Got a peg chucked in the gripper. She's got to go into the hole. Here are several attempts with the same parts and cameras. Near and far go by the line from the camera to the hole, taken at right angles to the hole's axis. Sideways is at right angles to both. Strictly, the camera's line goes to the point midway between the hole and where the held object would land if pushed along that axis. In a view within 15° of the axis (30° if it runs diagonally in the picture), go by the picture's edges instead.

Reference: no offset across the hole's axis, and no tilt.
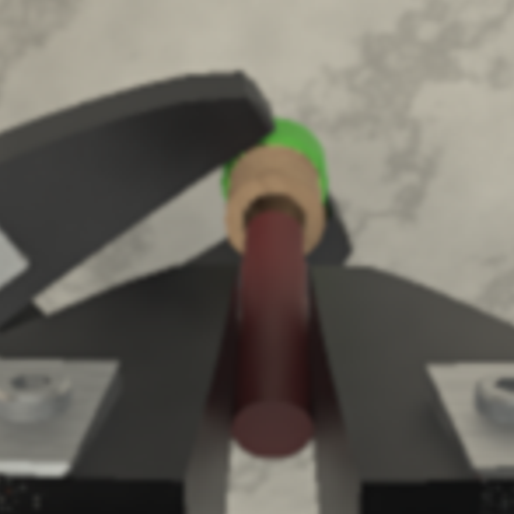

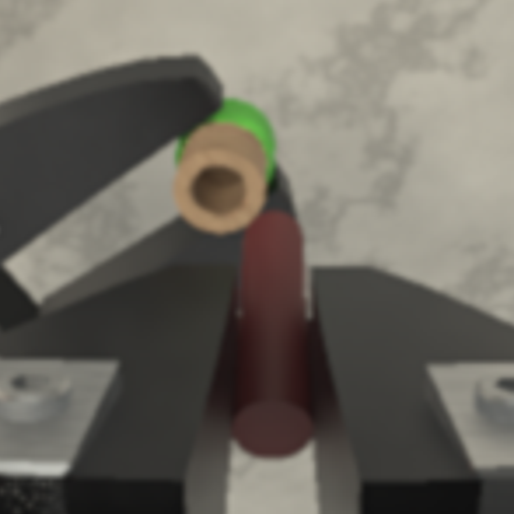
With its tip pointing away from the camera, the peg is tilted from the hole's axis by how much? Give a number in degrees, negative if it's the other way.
0
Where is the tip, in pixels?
[273, 237]
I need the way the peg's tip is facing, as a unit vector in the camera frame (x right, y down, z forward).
[-0.04, -0.55, 0.84]

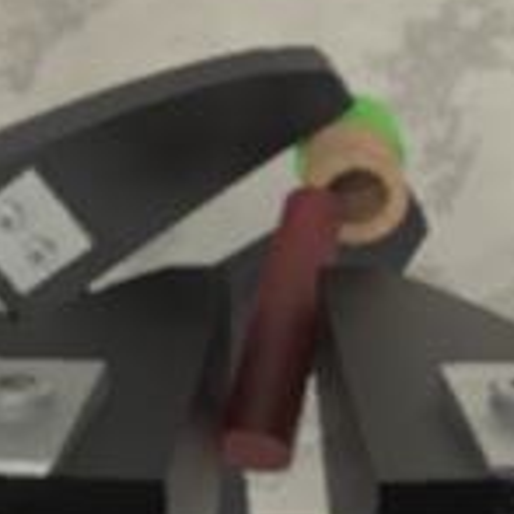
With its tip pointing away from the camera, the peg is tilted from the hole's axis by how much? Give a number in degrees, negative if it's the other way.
-12
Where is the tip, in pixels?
[313, 208]
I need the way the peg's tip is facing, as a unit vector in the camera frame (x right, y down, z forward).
[0.16, -0.72, 0.68]

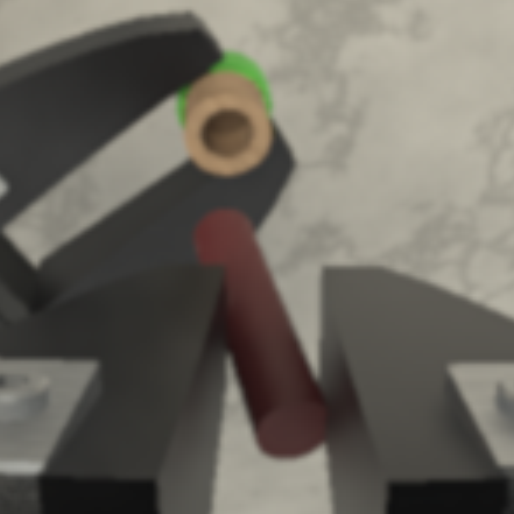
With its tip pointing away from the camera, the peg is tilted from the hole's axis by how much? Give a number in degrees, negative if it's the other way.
-2
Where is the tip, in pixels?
[223, 235]
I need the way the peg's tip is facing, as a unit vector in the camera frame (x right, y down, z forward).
[-0.27, -0.56, 0.78]

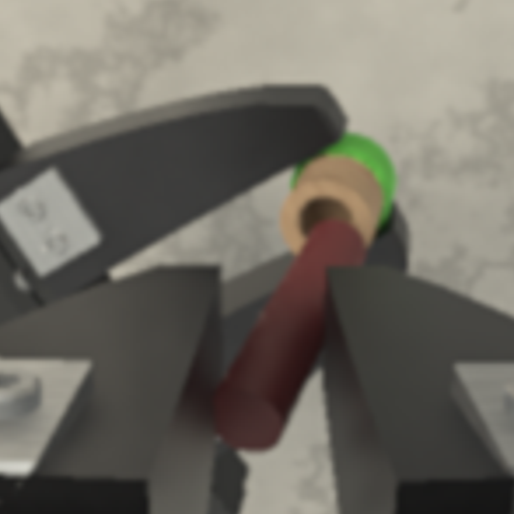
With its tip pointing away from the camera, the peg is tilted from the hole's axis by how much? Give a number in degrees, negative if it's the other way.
-3
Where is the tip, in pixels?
[337, 246]
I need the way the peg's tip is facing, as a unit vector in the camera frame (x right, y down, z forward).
[0.26, -0.49, 0.83]

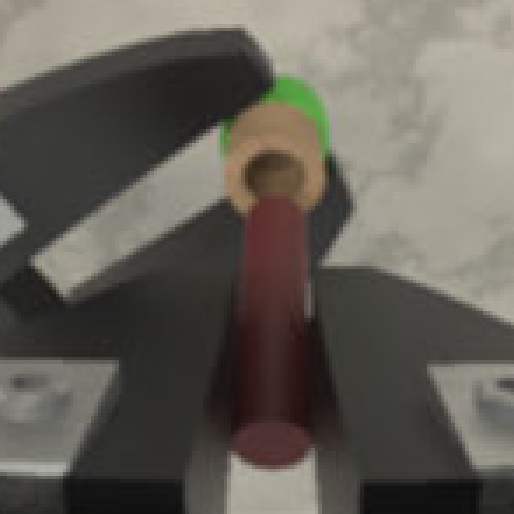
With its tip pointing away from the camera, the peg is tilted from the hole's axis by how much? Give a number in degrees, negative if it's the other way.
-5
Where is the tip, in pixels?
[275, 220]
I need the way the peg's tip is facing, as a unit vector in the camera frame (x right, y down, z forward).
[-0.02, -0.65, 0.76]

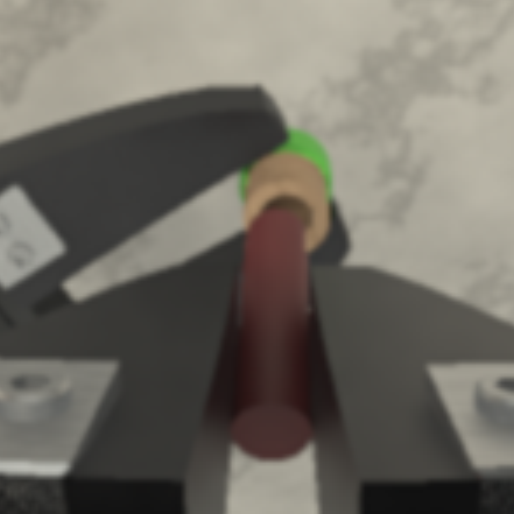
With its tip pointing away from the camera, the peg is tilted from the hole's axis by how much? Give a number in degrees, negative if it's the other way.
-1
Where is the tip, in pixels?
[276, 234]
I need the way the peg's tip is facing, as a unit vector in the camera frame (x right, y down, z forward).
[-0.03, -0.57, 0.82]

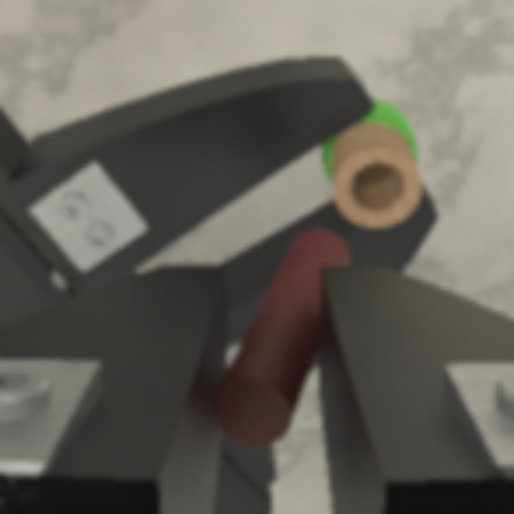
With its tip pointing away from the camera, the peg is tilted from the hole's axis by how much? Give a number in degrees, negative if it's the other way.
9
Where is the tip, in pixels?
[320, 256]
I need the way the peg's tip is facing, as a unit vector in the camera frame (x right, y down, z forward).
[0.18, -0.43, 0.88]
